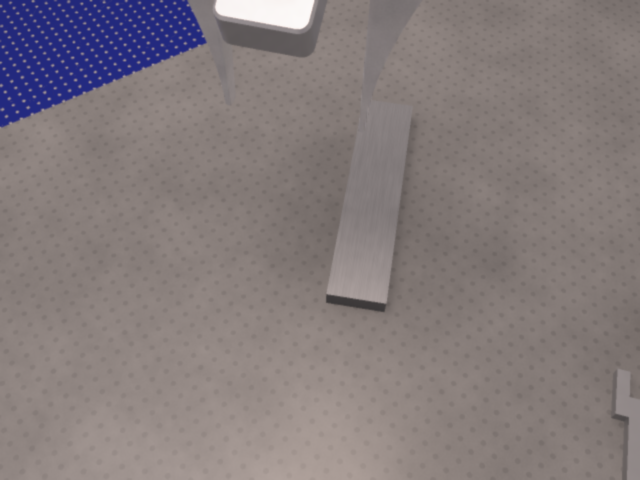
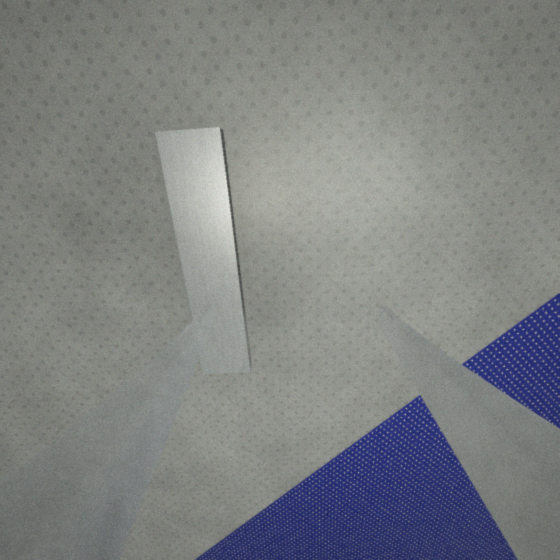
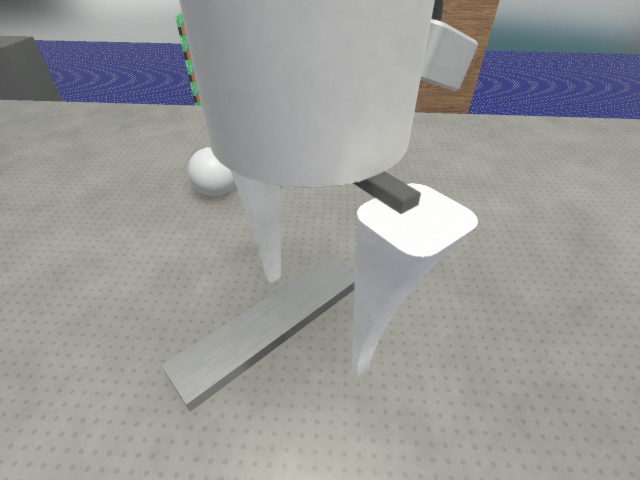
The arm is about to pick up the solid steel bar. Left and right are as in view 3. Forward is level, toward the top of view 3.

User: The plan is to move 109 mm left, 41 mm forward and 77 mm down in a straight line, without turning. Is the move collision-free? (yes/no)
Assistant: no
